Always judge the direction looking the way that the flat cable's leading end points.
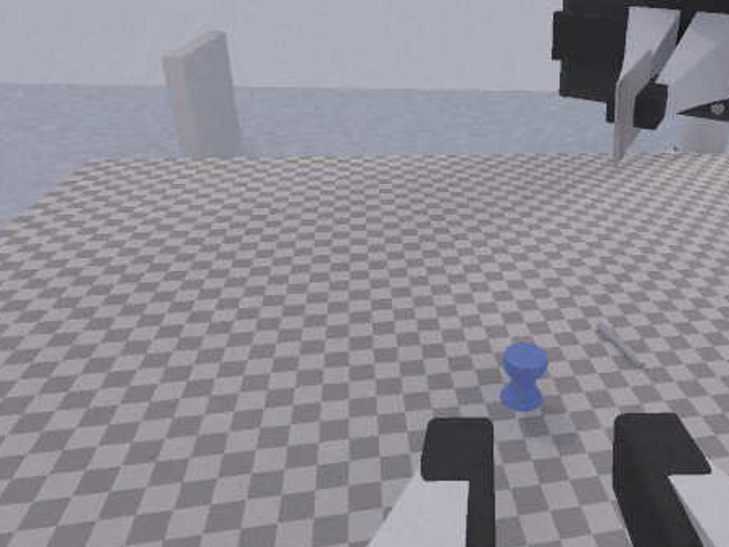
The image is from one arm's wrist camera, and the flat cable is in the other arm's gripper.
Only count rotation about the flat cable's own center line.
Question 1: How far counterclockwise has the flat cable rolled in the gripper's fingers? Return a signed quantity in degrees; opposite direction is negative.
-4

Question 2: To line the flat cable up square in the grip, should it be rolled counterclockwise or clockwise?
Counterclockwise
